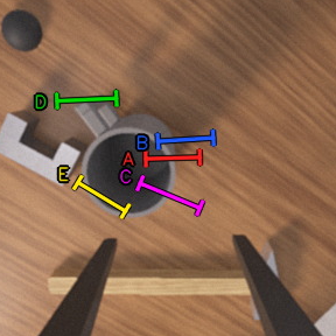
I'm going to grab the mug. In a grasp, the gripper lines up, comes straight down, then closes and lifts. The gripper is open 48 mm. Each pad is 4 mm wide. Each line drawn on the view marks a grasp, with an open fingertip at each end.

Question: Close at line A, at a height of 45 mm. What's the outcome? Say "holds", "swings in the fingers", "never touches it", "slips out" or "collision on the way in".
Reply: holds
